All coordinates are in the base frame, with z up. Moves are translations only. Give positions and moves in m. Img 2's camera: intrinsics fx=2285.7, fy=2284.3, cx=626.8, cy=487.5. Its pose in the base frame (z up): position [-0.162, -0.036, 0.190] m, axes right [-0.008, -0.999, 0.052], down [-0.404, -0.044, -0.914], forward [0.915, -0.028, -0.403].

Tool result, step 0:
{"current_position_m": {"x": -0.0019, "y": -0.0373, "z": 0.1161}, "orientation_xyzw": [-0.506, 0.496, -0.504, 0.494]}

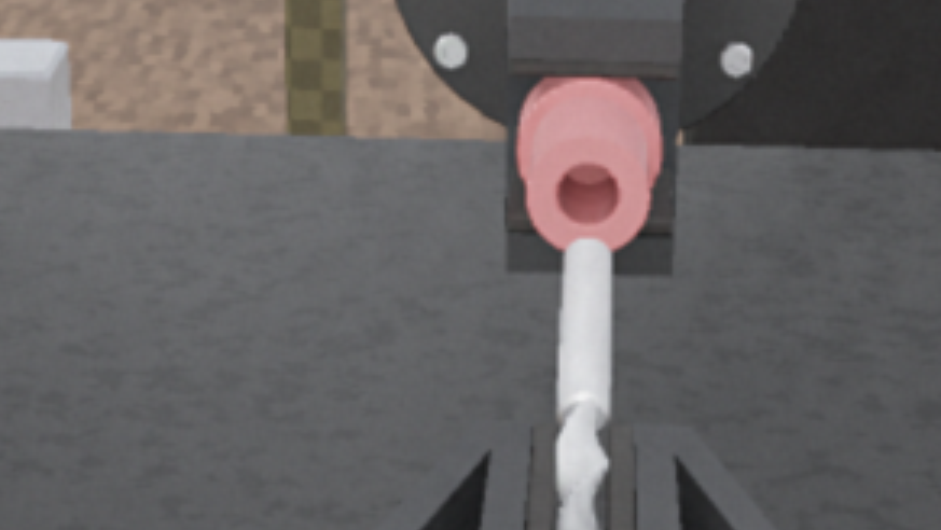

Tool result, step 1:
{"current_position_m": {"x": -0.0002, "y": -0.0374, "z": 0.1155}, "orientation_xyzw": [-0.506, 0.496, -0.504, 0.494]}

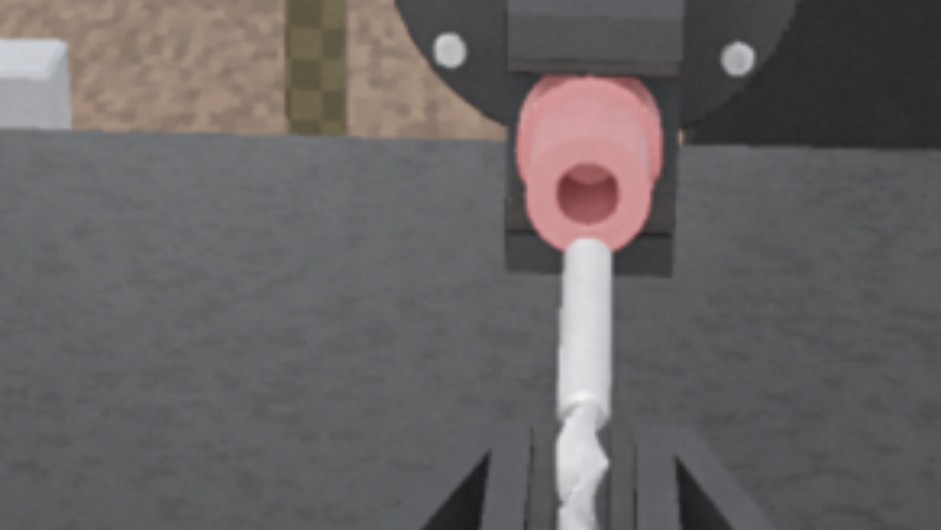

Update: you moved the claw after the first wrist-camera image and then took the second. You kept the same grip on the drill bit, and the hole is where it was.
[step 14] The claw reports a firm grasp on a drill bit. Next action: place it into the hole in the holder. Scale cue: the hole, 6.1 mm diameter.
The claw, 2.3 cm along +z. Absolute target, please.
{"x": -0.0002, "y": -0.0374, "z": 0.1385}

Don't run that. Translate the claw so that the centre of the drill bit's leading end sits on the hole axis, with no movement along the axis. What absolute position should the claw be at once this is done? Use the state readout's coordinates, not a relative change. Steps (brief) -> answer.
Now at {"x": -0.0002, "y": -0.0374, "z": 0.1155}
Move by {"x": 0.0000, "y": 0.0002, "z": 0.0023}
x: -0.0002 + 0.0000 = -0.0002
y: -0.0374 + 0.0002 = -0.0372
z: 0.1155 + 0.0023 = 0.1178
Answer: {"x": -0.0002, "y": -0.0372, "z": 0.1178}
